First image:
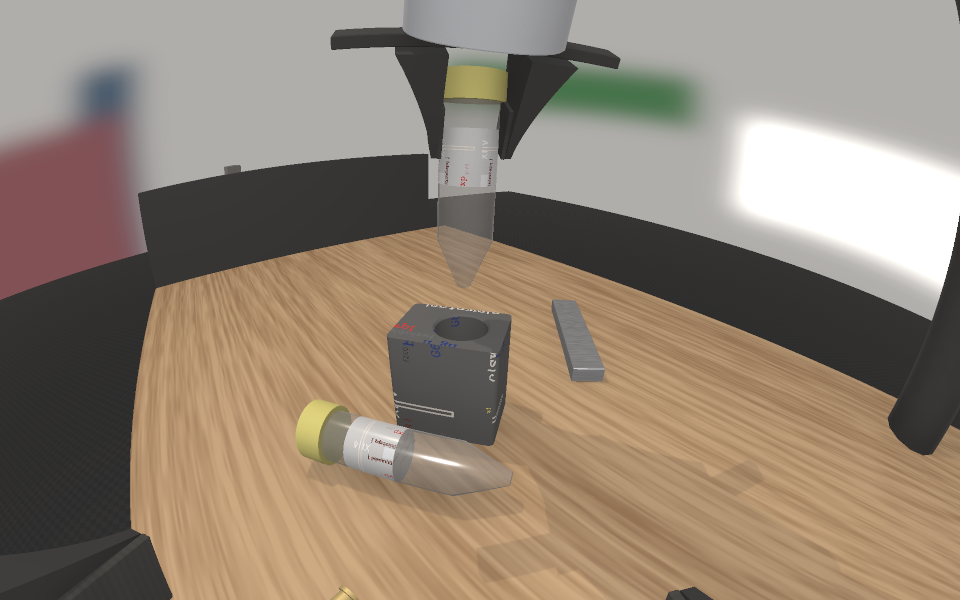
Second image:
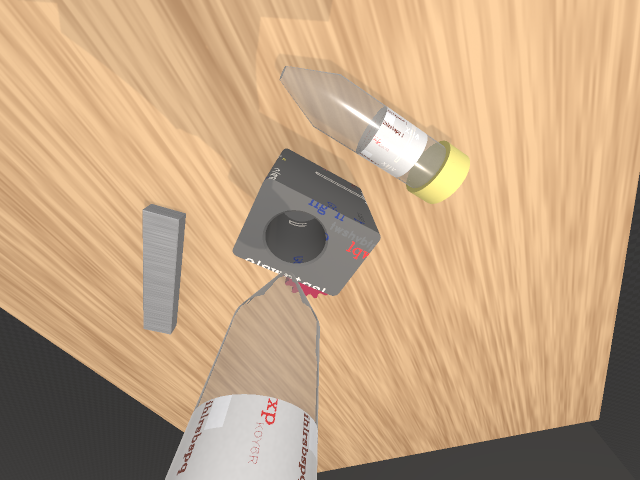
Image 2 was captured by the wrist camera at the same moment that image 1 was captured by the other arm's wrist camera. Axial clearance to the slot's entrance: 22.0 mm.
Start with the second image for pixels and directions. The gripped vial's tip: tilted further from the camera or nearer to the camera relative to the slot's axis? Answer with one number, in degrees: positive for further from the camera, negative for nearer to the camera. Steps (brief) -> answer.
If it were straight, the gripped vial would be seen about 40° from end-on
It's seen about 39° from end-on
Its tail end leans 40 - 39 = 1° nearer to the camera, so its tip points further from the camera
Final answer: 1
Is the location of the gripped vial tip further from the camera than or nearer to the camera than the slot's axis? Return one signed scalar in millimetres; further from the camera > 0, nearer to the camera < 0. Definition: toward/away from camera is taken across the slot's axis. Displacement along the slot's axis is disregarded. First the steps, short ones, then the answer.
The second image: tip at [286, 277], slot at [295, 240]
The first image: tip at [463, 285], slot at [461, 326]
Let g be the gap along the axis, d the offset away from the second image's camera, and s the offset to the right in the second image
s ≈ -1.1 mm
In the second image it looks 16.1 mm out along the axis: 0.52 g + 0.85 d + 0.01 s = 16.1
In the first image it looks 22.0 mm out along the axis: 0.88 g + 0.47 d - 0.02 s = 22.0
Solving: g = 22.1 mm, d = 5.5 mm
Final answer: 5.5
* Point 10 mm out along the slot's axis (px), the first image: [461, 310]
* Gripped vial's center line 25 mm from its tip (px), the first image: [464, 240]
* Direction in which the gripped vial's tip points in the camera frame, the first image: [-0.05, 0.91, 0.41]
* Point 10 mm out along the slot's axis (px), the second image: [293, 251]
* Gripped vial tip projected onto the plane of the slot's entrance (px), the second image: [291, 249]
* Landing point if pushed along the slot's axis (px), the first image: [462, 322]
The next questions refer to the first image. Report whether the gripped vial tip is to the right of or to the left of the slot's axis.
Right
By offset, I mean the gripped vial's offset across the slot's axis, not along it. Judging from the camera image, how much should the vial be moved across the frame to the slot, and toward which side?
0.8 mm toward the left
